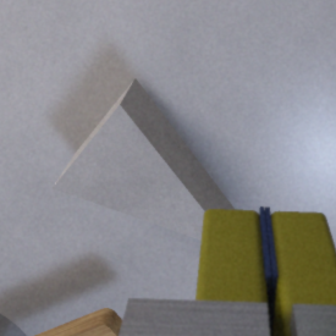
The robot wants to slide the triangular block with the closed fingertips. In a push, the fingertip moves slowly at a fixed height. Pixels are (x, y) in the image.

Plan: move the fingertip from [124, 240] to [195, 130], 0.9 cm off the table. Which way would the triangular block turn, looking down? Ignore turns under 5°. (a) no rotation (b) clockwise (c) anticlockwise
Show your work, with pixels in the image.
In the image, it goes mostly up.
The center of mass is at [145, 167]. Projected to the push's height, it's at [148, 158].
The push's line passes right of the center of mass.
Pushing up, right of the center of mass, turns it counterclockwise.
Answer: c
